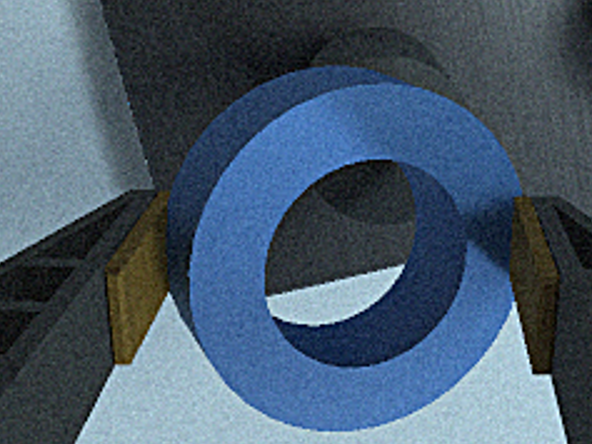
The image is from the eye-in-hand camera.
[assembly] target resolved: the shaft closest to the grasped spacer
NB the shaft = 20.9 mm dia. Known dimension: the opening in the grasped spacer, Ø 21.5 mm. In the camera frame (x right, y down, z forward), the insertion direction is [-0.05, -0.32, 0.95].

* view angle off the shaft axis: 15°
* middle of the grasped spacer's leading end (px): (326, 232)
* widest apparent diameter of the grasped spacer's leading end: 332 px
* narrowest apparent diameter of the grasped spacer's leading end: 294 px
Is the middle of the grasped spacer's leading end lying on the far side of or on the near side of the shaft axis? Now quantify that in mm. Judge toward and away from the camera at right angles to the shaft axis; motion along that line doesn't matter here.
far side, 5 mm
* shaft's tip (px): (387, 142)
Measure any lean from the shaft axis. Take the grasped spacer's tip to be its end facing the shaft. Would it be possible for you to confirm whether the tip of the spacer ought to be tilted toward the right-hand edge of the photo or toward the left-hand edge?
It ought to be tilted toward the right-hand edge.
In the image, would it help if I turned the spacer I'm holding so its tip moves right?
Yes
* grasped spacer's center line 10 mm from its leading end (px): (362, 261)
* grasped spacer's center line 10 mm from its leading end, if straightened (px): (328, 266)
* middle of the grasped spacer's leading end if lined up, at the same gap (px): (398, 176)
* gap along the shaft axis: 14 mm
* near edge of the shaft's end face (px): (373, 57)
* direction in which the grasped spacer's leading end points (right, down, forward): [-0.39, -0.27, 0.88]
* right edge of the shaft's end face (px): (473, 127)
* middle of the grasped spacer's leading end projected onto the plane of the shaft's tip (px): (323, 191)
